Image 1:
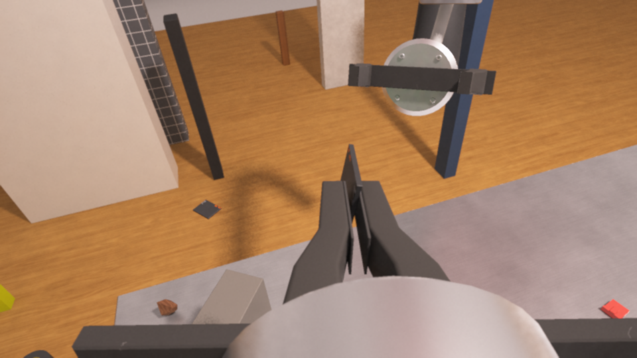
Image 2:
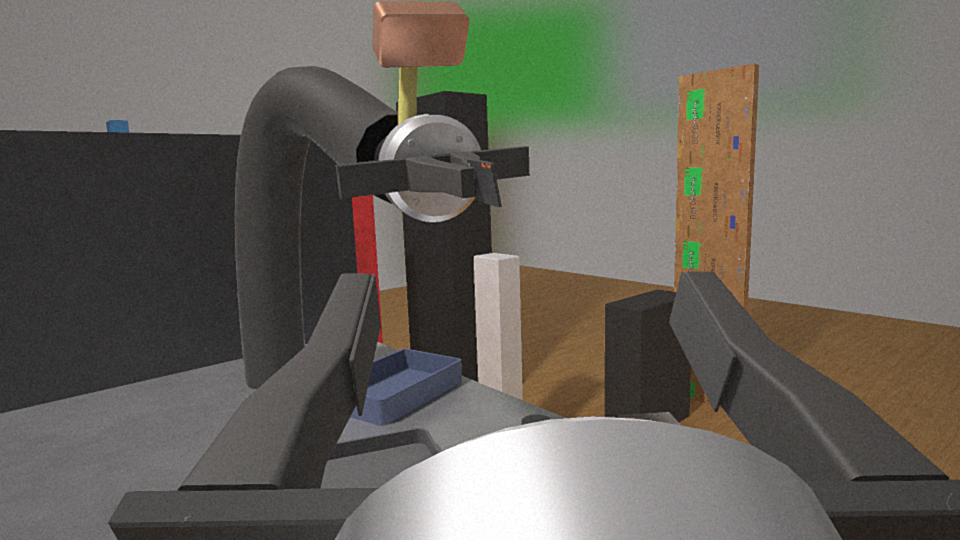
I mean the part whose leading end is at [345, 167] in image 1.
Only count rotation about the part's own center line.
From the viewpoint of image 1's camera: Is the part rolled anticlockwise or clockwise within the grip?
Clockwise
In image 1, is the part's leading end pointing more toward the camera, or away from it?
Away
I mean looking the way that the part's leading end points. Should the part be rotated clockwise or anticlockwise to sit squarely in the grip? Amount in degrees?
9° anticlockwise
